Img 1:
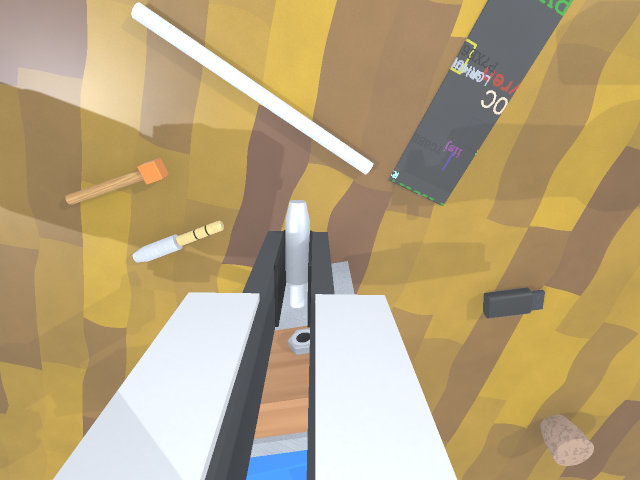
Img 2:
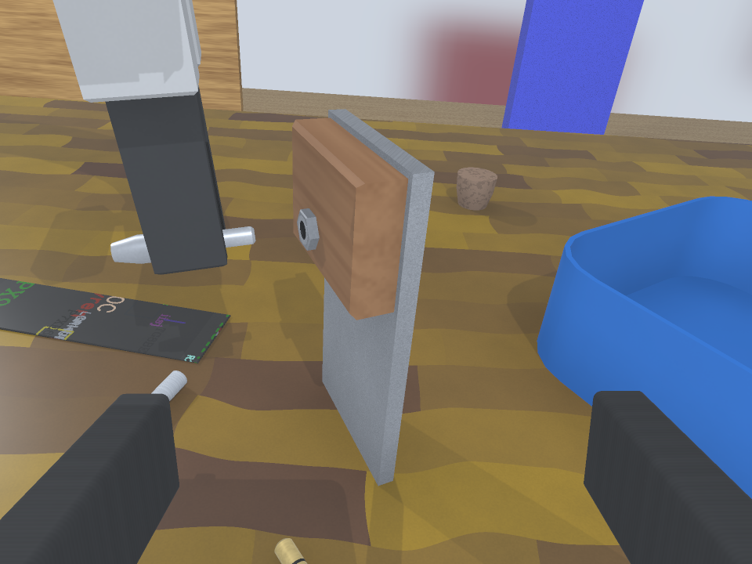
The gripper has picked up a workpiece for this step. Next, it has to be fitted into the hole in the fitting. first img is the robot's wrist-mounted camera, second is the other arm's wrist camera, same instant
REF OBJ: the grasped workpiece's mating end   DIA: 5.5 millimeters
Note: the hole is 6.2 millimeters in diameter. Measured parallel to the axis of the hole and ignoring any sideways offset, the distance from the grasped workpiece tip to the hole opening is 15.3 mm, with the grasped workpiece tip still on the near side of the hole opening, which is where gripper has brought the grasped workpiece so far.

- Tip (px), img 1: (297, 306)
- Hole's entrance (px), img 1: (303, 337)
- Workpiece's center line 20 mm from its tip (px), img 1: (297, 257)
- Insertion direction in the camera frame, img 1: [0.16, 0.91, 0.39]
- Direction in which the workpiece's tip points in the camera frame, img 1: [-0.03, 0.95, 0.31]
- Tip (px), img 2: (254, 234)
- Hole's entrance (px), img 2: (302, 230)
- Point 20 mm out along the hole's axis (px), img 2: (239, 238)
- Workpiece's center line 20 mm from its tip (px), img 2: (187, 243)
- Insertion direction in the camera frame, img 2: [0.90, -0.17, 0.39]
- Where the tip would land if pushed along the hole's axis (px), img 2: (302, 228)
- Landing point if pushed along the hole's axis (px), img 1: (304, 338)

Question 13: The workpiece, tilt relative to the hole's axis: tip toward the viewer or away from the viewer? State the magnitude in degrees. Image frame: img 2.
12 degrees toward

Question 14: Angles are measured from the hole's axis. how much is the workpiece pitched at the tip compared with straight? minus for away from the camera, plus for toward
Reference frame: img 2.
+12°

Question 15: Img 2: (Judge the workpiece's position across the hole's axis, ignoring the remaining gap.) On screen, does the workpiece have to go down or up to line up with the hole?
Down

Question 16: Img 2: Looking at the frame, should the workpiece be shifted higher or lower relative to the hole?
Lower

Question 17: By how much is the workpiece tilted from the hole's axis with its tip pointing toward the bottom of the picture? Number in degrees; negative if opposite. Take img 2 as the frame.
1
